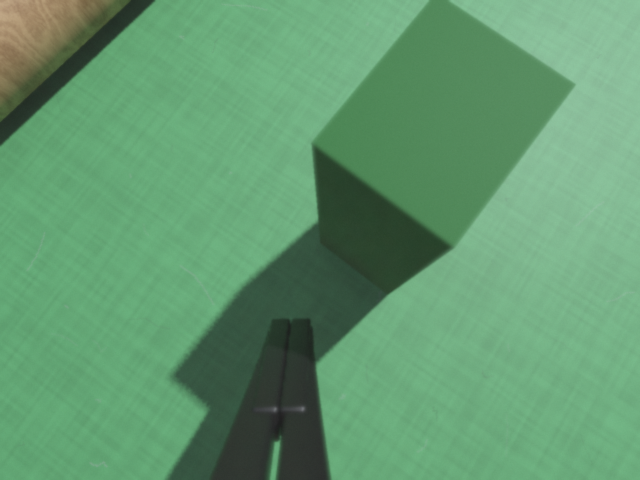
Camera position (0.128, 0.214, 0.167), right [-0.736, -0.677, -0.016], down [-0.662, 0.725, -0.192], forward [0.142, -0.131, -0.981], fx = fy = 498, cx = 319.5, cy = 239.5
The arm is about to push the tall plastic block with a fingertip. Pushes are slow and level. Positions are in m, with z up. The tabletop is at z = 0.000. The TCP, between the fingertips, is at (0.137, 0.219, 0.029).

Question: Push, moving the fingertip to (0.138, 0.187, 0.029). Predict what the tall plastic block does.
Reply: It slides along with almost no turn.
